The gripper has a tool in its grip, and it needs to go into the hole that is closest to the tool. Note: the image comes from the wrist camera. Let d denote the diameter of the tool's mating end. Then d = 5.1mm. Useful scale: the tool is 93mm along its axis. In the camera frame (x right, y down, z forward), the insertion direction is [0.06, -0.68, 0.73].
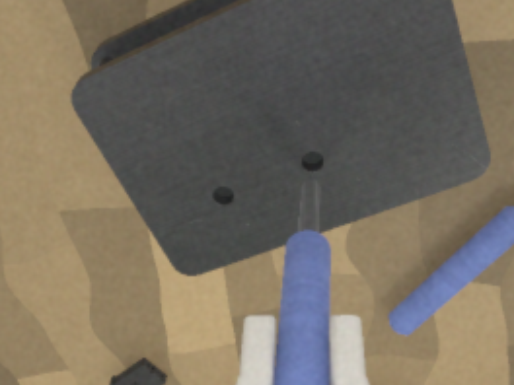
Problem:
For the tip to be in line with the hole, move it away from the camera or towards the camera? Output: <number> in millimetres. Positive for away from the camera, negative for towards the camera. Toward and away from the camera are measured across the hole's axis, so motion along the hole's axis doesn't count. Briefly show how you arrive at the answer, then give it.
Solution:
Tip at x=311, y=174, hole at x=312, y=162
Gap along the axis ≈ 0.8 mm
Pushed straight in, it lands at x=311, y=173
Its miss has a component of 10.8 px away from the camera
Scale that way ≈ 3.32 px/mm
Offset = 10.8 / 3.32 = 3.3 mm
So: -3.3
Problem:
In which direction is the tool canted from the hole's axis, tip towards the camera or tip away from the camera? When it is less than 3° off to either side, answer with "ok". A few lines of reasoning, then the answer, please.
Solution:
If it were straight, the tool would be seen about 29° from end-on
It's seen about 29° from end-on
Its rear end leans 29 - 29 = 0°
So: ok
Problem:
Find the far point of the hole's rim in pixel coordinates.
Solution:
x=312, y=172
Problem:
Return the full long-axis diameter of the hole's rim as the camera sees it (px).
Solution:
21 px
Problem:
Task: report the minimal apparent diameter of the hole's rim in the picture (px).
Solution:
19 px
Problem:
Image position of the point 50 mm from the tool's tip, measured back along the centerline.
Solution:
x=306, y=284
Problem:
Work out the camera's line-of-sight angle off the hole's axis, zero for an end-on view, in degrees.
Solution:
28°
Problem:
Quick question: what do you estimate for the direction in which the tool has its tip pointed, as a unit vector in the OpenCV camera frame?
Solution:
[0.09, -0.68, 0.73]
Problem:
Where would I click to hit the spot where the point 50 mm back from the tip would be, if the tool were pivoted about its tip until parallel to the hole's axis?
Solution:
x=313, y=284
